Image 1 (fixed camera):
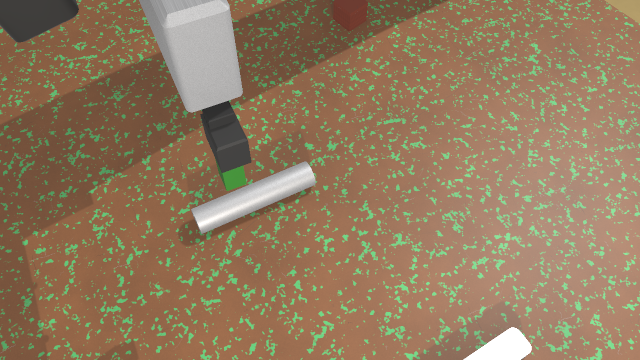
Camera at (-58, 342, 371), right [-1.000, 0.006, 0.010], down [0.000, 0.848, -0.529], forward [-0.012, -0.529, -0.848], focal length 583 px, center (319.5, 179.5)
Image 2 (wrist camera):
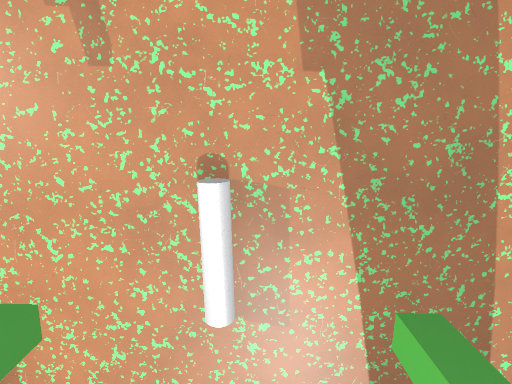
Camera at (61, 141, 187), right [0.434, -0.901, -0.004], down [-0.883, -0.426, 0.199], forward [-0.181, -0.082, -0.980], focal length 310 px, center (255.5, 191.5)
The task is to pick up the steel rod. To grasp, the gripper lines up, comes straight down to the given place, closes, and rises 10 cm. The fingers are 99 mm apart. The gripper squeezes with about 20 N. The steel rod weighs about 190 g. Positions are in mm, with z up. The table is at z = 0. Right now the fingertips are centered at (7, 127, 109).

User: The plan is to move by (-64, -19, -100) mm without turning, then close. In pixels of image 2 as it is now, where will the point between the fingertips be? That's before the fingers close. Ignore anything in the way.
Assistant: (222, 320)

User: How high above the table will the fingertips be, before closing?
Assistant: 9 mm

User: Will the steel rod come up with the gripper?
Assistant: Yes.

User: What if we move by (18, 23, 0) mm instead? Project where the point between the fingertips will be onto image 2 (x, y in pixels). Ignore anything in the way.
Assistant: (166, 237)

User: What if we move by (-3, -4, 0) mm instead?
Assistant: (226, 337)

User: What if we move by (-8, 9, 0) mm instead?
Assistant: (179, 333)

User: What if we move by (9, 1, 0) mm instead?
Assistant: (225, 296)
